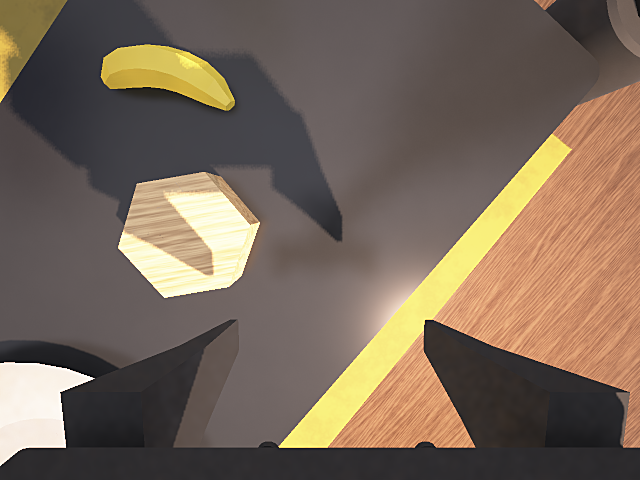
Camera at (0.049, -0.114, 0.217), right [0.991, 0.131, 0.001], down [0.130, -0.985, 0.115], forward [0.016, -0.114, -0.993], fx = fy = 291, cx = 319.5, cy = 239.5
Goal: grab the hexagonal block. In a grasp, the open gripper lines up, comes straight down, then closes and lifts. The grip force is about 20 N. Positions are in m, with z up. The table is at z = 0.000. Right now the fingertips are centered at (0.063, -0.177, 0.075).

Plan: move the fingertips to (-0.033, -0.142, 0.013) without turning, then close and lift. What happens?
It's held firmly, and lifts cleanly.

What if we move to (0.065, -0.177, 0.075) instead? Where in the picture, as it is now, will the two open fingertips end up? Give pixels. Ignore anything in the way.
(241, 335) and (426, 335)

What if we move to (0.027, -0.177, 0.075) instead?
(166, 325) and (352, 325)

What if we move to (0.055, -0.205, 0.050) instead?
(232, 357) and (387, 357)
